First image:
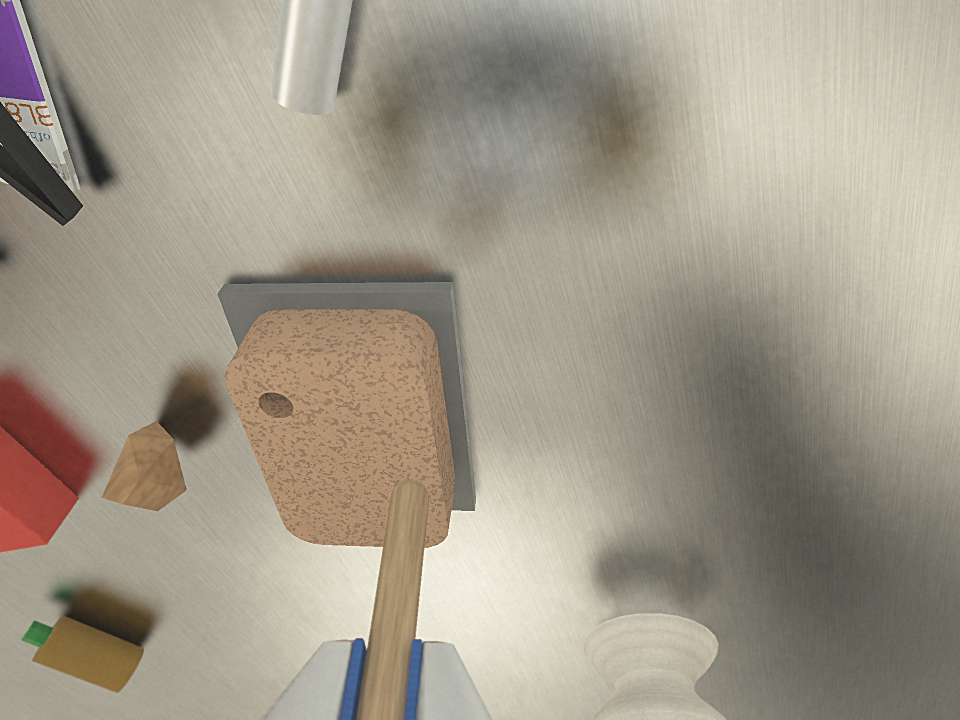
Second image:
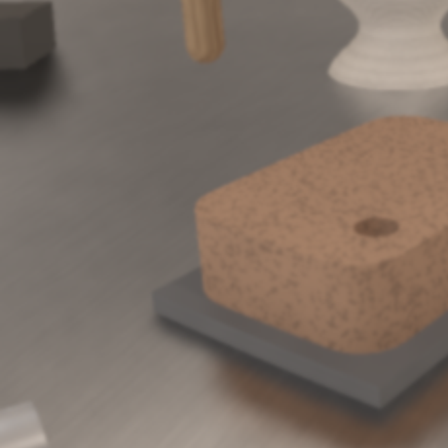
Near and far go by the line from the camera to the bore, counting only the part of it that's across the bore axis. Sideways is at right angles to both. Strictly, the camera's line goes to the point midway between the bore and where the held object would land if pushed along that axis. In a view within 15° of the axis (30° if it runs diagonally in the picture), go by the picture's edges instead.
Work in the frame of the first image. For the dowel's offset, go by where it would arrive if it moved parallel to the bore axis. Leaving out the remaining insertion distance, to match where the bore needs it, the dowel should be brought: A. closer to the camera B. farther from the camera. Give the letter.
B

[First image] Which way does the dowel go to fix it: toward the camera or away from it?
Away from the camera, 16.5 mm.

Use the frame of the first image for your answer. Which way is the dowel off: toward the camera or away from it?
Toward the camera, 16.5 mm.

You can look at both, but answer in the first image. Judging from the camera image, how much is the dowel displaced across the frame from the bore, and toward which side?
29.2 mm toward the right

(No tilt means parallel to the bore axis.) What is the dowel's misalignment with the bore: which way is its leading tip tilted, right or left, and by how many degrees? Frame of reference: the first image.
Left, 4 degrees

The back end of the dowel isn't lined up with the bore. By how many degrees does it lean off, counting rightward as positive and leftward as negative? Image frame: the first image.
+4°

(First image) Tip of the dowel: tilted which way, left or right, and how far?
4° to the left
